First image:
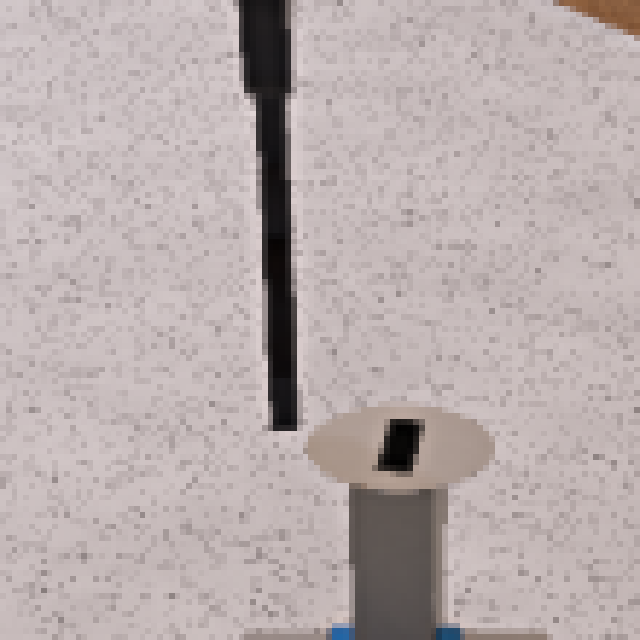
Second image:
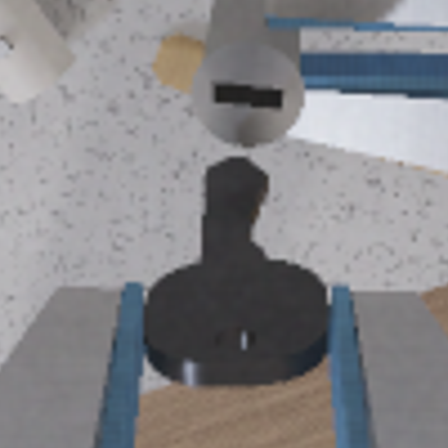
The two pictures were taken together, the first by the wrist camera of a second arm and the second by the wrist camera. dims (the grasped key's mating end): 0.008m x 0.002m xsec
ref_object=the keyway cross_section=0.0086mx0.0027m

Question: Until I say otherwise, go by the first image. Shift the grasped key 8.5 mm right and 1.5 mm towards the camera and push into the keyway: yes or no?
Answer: No. Swing the grasped key's rear end 2.4 degrees away from the camera, pivoting on its tip. Twist it 9.0 degrees clockwise, as seen from its rear end. Then make that move, and slide it straight in.
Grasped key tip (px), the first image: (284, 421)
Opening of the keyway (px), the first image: (400, 446)
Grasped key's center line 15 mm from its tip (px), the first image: (276, 229)
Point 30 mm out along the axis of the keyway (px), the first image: (401, 31)
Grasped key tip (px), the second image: (238, 163)
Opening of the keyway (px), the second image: (247, 95)
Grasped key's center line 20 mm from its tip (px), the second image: (237, 245)
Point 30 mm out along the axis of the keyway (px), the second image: (236, 216)
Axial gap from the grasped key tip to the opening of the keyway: 1.4 mm
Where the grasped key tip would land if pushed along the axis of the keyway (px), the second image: (238, 158)
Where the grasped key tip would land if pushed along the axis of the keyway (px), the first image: (285, 439)
